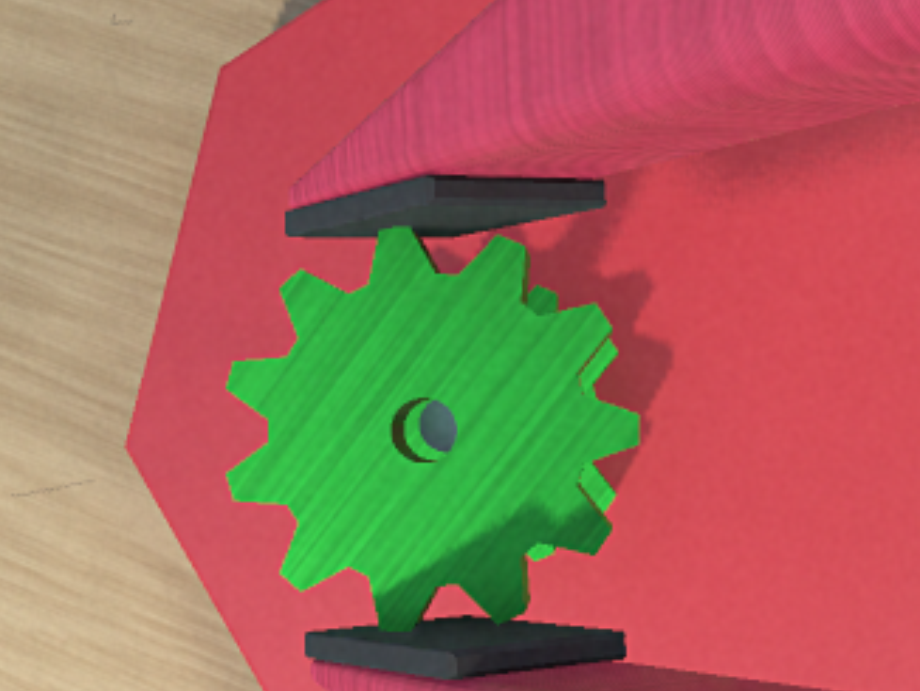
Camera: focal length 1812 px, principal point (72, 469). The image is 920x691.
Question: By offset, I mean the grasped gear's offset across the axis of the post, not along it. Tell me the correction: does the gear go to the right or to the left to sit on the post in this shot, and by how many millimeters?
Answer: To the right, 1 millimeter
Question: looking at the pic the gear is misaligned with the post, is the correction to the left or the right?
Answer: to the right
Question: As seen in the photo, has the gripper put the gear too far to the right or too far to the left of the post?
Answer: It has put it too far to the left.
